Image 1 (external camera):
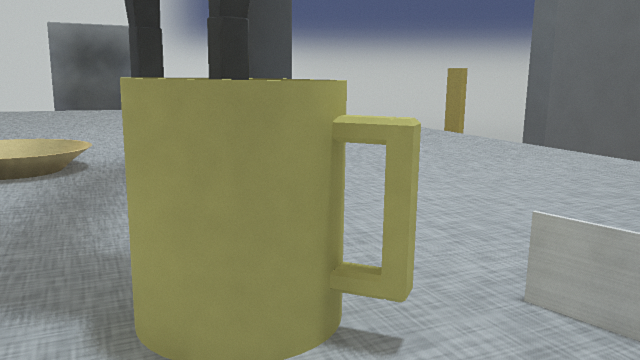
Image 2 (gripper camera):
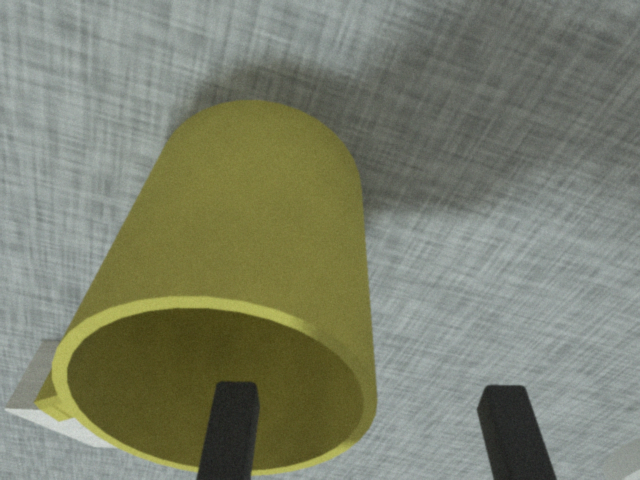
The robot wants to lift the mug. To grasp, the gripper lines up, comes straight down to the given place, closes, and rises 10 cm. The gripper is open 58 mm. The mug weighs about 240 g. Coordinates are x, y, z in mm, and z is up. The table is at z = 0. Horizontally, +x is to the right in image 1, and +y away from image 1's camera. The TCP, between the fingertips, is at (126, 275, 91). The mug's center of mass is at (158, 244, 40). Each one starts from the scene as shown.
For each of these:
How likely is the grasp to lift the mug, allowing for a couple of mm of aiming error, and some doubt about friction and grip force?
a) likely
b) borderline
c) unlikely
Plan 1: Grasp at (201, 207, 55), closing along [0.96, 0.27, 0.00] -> c
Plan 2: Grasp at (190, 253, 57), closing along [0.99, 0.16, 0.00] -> a
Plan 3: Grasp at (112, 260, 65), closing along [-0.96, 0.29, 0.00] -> a
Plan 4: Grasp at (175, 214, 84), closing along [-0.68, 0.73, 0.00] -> a
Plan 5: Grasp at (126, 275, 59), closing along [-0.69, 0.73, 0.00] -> a
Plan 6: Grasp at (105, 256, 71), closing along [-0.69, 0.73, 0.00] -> b
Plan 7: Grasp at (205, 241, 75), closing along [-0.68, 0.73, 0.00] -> c
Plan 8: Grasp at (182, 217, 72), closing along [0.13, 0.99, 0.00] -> c
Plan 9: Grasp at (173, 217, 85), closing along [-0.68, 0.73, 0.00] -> a
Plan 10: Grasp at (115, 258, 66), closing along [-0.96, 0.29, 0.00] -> a
